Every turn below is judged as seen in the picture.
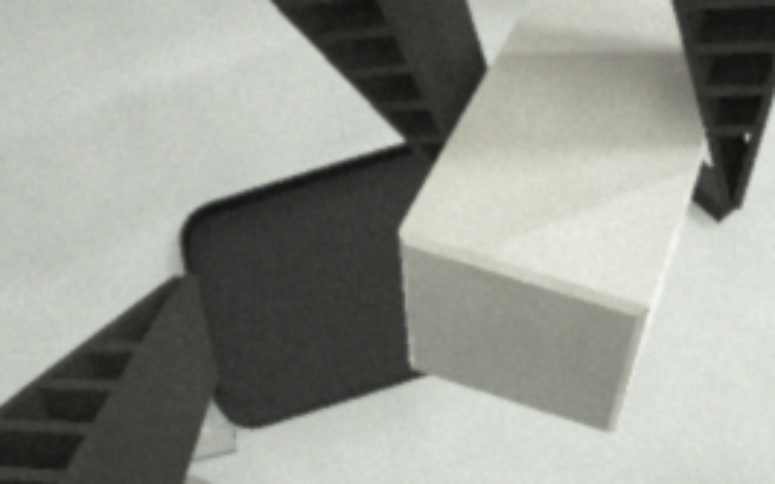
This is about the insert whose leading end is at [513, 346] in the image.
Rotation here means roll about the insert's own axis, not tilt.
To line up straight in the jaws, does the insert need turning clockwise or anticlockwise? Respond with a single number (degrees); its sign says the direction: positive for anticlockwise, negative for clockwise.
22
